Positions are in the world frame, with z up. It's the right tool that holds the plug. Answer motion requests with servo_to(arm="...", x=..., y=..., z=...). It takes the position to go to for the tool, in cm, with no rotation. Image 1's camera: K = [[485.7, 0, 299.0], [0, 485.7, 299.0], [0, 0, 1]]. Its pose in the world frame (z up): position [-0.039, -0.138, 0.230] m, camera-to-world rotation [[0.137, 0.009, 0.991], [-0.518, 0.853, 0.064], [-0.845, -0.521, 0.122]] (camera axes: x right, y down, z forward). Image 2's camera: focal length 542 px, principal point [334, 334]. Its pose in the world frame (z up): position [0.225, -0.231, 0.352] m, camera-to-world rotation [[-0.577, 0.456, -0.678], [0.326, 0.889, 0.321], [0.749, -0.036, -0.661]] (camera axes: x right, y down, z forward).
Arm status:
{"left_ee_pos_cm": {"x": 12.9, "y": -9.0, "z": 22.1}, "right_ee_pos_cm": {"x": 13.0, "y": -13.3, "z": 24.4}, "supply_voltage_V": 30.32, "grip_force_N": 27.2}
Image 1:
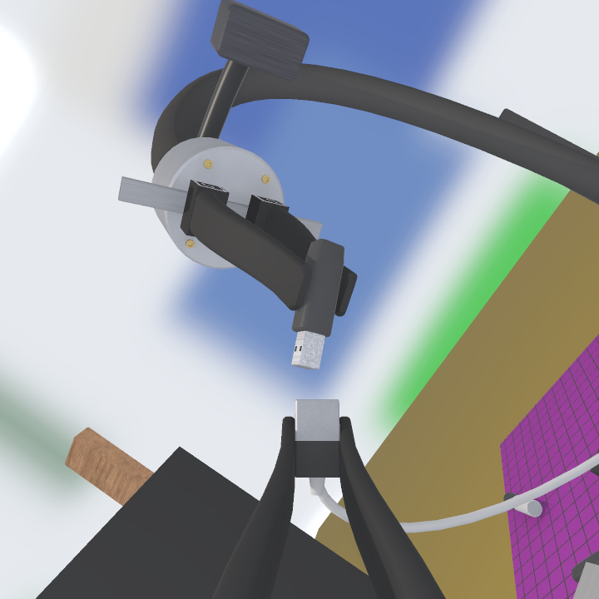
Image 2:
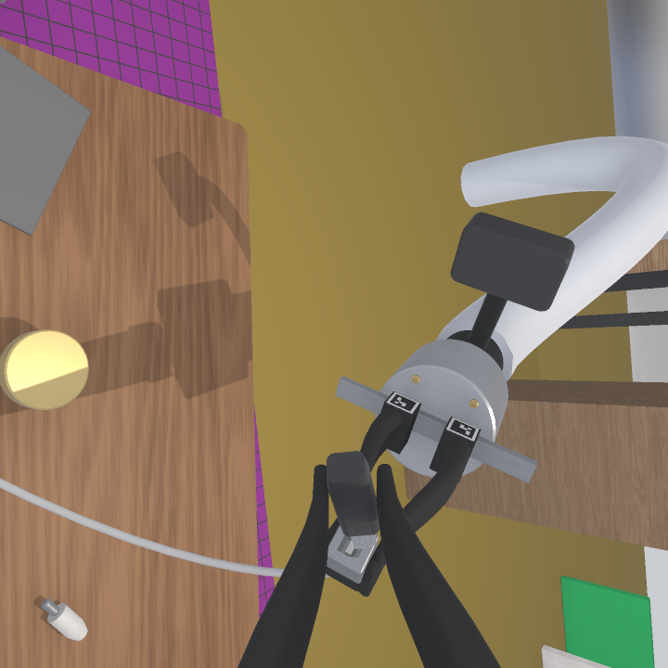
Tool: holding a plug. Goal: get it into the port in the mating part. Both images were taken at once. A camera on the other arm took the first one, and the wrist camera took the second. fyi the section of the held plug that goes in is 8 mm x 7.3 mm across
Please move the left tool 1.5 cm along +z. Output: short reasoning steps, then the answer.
Now at {"x": 12.9, "y": -9.0, "z": 22.1}
Move by {"x": 0.0, "y": 0.0, "z": 1.5}
x: 12.9 + 0.0 = 12.9
y: -9.0 + 0.0 = -9.0
z: 22.1 + 1.5 = 23.6
Answer: servo_to(arm="left", x=12.9, y=-9.0, z=23.6)
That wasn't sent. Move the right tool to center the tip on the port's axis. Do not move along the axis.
servo_to(arm="right", x=13.1, y=-13.5, z=24.0)
